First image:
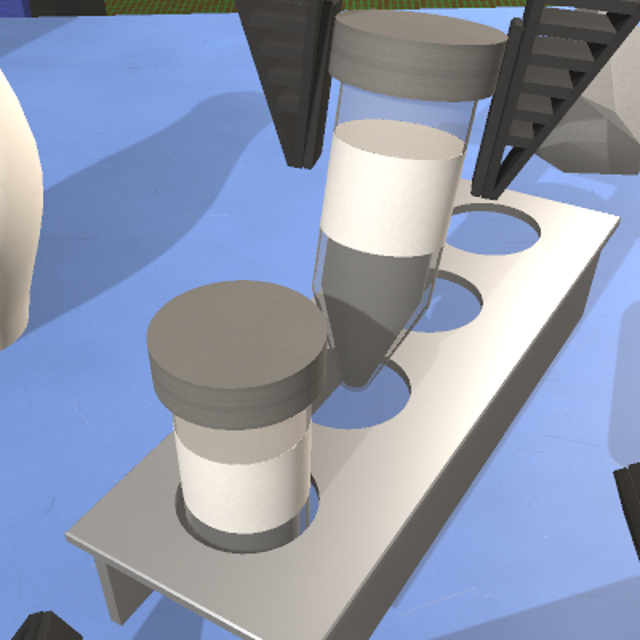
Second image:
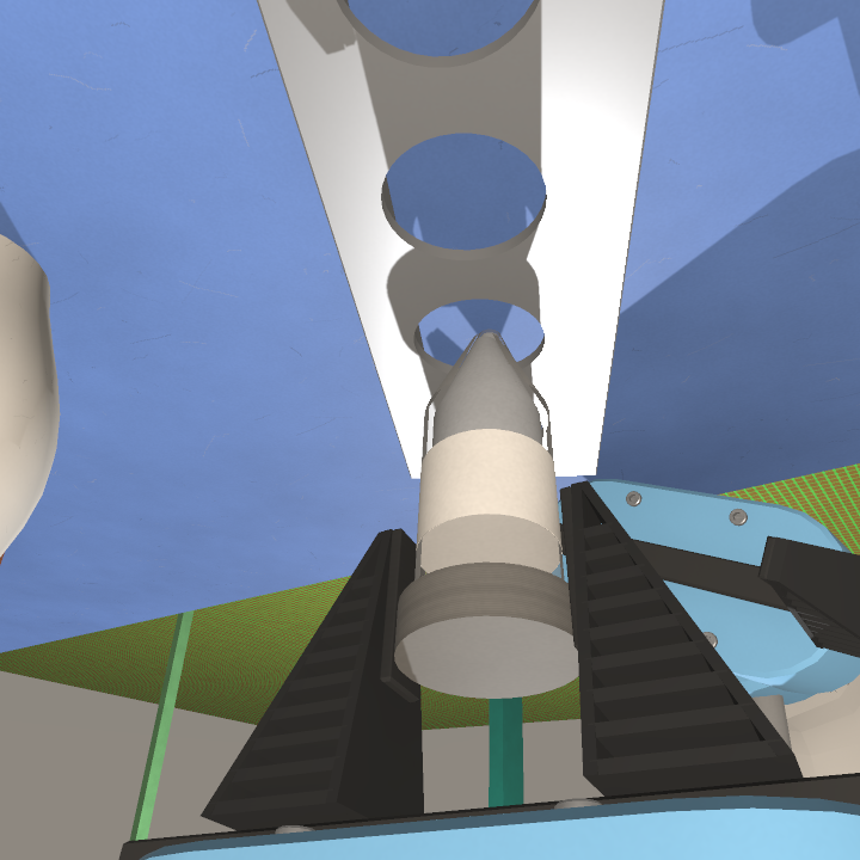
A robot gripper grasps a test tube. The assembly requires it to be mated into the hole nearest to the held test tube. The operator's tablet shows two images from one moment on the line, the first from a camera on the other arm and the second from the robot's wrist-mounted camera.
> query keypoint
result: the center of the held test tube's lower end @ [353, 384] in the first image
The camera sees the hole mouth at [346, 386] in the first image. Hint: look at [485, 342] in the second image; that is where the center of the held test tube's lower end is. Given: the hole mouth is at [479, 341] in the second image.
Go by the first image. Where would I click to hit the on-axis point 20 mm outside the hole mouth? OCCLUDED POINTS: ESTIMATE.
[350, 307]
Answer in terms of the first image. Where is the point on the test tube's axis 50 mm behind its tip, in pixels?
[398, 144]
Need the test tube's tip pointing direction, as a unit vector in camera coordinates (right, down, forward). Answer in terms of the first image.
[-0.08, 0.80, 0.60]
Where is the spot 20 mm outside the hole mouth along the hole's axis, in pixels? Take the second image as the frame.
[477, 424]
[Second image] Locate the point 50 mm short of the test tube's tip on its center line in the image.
[488, 550]
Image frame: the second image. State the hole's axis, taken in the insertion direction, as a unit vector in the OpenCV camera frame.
[0.04, -0.86, 0.50]
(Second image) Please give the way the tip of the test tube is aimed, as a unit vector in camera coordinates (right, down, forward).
[0.04, -0.75, 0.66]
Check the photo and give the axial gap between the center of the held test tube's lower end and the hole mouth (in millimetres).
1 mm
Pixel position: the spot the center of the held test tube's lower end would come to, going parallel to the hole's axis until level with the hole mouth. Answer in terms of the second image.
[485, 340]
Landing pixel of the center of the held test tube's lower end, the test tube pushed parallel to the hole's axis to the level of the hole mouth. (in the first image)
[353, 386]
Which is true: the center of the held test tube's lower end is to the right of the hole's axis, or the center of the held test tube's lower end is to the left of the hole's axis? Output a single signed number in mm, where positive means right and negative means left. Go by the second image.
1
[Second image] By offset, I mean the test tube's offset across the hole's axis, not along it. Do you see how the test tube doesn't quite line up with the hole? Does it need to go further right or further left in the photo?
It needs to go further left.
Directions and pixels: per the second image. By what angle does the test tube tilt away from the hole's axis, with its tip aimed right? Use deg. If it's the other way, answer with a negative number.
-1
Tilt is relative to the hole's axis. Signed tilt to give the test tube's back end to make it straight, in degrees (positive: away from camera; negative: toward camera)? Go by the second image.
+11°
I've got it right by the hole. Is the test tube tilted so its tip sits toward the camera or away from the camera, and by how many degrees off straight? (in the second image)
Tip away from the camera, 11°
